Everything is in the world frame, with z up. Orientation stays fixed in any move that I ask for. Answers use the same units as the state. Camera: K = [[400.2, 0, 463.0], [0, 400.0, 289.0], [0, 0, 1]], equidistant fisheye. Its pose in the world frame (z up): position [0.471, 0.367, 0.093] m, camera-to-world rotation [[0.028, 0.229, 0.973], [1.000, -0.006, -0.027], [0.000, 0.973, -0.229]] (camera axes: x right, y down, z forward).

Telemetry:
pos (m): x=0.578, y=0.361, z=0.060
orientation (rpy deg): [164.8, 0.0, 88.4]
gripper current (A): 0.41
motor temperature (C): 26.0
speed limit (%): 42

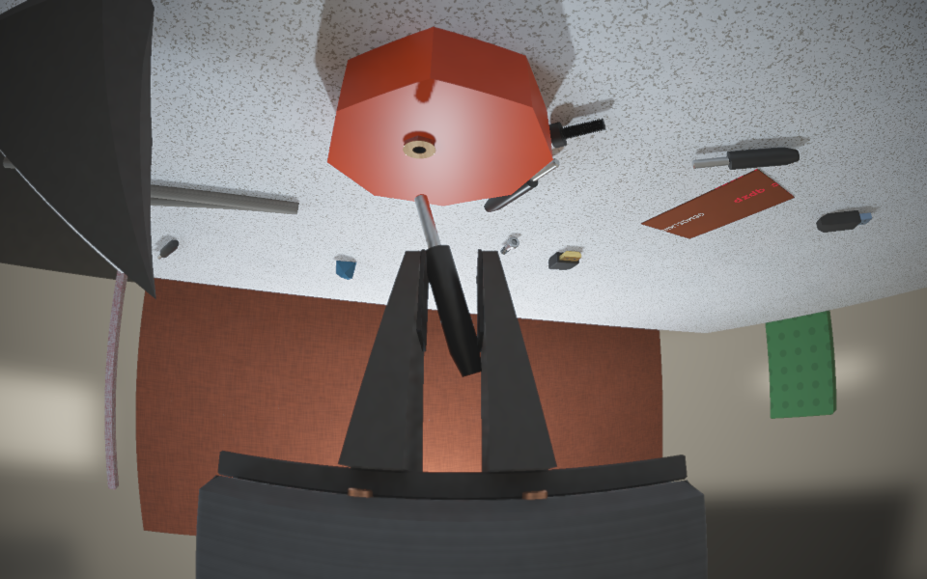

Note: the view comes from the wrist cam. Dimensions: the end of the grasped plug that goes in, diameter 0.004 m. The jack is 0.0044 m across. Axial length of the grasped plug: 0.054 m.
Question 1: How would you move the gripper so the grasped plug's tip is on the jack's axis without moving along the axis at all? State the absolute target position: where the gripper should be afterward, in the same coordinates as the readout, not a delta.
x=0.576, y=0.360, z=0.060
